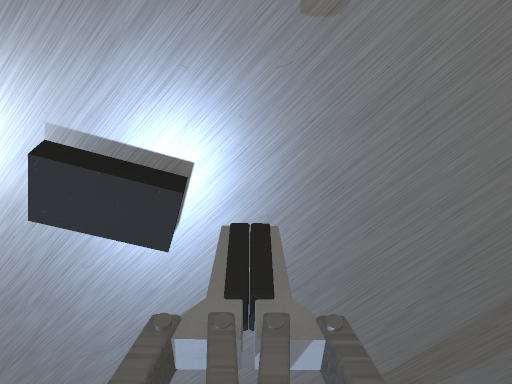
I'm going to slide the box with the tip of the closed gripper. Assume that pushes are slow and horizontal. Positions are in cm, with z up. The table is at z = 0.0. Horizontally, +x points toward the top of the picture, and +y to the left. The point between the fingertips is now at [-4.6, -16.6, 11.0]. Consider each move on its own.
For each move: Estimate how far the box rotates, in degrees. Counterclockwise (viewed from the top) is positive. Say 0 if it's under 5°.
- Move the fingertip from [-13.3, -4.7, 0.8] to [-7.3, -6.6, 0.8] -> -31
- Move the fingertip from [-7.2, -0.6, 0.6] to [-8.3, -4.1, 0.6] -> 0
